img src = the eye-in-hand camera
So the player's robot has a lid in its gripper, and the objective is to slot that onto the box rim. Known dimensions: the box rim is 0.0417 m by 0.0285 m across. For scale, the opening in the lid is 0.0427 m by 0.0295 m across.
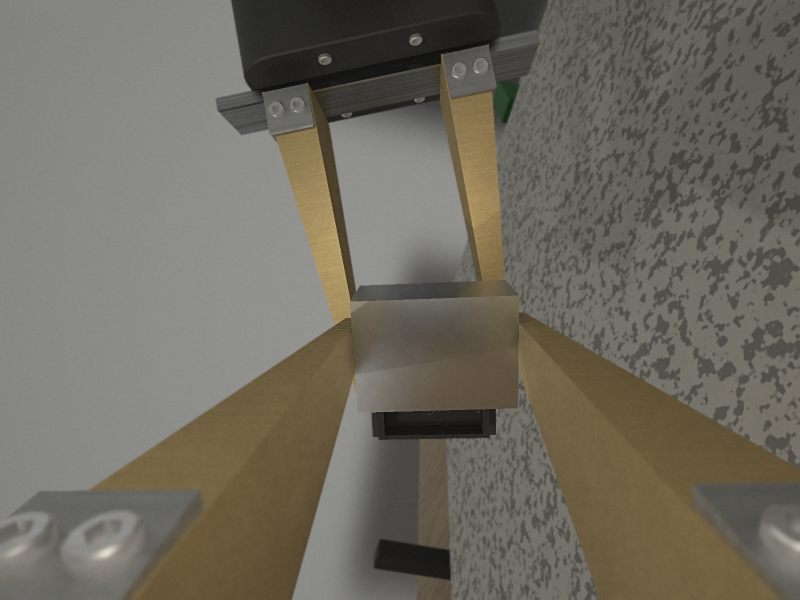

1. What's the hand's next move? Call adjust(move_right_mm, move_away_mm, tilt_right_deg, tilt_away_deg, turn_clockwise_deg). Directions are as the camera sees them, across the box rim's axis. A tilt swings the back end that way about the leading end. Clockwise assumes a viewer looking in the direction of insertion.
adjust(-0.9, 30.2, -1, -2, 0)
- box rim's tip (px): (432, 403)
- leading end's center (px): (433, 332)
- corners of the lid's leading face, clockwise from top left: (359, 285), (505, 279), (504, 378), (366, 382)
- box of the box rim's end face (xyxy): [374, 365, 489, 439]
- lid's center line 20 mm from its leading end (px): (435, 352)
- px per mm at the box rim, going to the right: 2.7
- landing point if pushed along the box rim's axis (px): (433, 323)
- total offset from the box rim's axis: 30 mm
